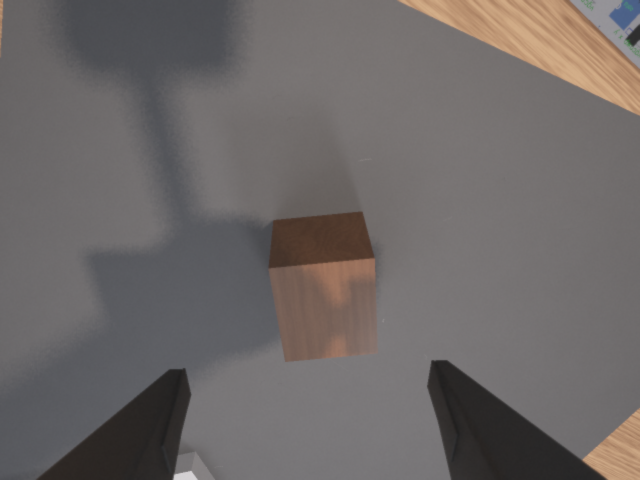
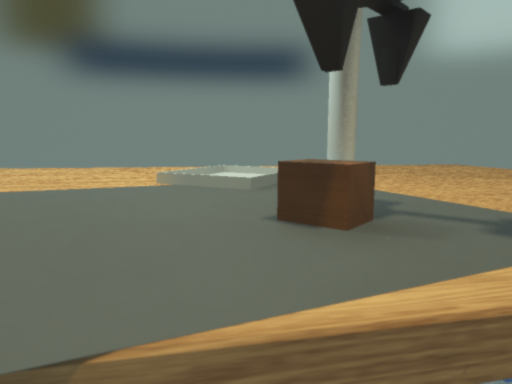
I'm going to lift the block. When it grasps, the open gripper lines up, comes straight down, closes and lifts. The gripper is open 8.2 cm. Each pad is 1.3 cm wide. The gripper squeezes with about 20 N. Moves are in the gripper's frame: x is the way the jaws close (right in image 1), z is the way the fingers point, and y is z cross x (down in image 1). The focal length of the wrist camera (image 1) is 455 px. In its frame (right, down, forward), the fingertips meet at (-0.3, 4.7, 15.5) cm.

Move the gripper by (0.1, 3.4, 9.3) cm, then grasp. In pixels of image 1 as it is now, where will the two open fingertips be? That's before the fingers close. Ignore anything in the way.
(235, 293) and (383, 289)

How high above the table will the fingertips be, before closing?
1.3 cm

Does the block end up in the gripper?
Yes.

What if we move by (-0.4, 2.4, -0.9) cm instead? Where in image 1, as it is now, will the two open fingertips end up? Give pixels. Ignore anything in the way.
(181, 449) and (415, 440)

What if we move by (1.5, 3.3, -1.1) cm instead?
(239, 468) and (467, 459)
